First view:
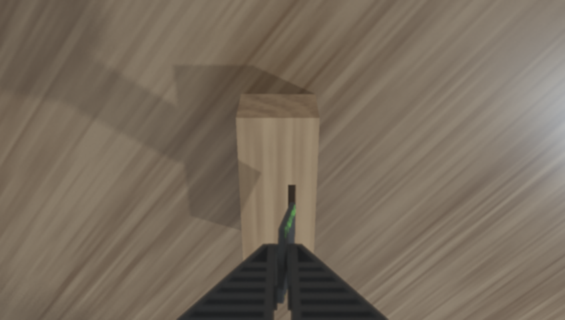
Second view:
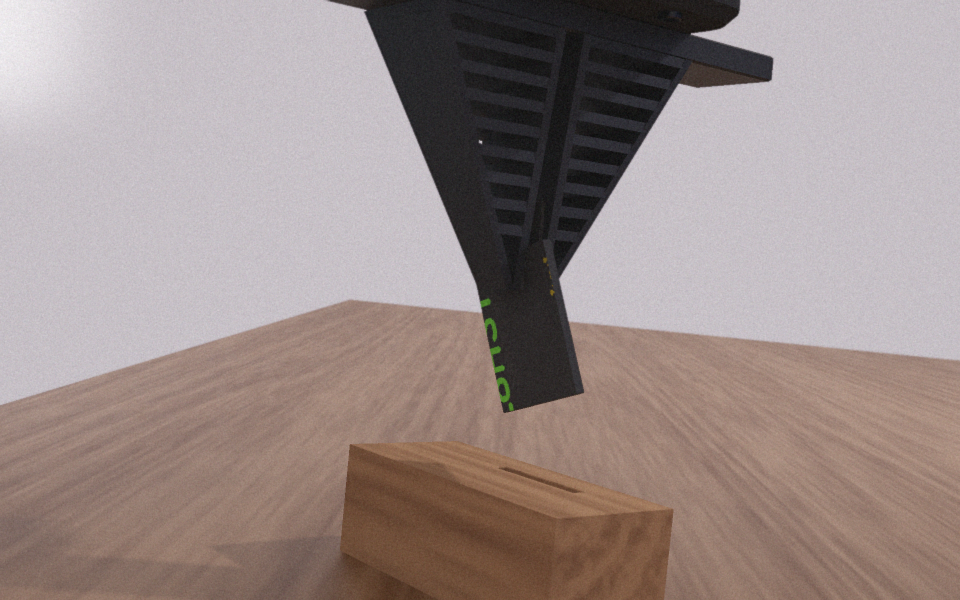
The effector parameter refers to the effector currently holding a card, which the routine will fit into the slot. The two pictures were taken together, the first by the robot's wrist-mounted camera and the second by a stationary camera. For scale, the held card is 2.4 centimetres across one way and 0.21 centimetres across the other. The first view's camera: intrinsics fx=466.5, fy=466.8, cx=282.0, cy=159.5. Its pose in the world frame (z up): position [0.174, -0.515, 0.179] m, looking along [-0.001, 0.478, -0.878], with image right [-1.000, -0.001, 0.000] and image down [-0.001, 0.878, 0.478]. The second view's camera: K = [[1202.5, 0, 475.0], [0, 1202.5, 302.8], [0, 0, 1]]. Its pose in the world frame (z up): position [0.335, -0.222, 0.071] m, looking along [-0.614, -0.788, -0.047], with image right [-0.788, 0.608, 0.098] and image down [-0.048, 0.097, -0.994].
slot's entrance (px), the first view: [291, 211]
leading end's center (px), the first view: [292, 233]
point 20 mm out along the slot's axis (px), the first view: [292, 242]
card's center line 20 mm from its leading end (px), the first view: [285, 253]
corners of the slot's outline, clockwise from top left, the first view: [287, 184], [295, 184], [294, 236], [287, 236]
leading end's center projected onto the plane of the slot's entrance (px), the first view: [291, 209]
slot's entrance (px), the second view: [537, 479]
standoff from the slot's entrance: 15.7 mm
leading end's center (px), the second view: [542, 403]
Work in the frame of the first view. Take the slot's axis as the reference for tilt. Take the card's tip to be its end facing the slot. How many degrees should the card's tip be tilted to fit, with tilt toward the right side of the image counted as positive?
-6.9°
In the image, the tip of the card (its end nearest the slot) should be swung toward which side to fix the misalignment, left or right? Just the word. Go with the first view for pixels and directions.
left
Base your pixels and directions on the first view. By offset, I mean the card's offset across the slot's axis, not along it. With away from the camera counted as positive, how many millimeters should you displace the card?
0.9 mm
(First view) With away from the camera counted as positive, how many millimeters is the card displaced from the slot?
-0.9 mm
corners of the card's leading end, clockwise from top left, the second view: [503, 413], [576, 394], [584, 393], [510, 411]
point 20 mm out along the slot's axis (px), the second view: [547, 383]
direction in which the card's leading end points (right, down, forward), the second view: [0.21, 0.97, -0.13]
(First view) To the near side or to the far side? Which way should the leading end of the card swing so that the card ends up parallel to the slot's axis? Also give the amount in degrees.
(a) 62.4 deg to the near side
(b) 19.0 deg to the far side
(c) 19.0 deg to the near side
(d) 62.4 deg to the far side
c
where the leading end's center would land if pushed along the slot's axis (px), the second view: [535, 478]
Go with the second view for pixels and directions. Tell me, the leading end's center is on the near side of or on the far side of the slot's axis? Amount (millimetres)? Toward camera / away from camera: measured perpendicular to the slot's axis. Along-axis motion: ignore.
0.7 mm to the far side
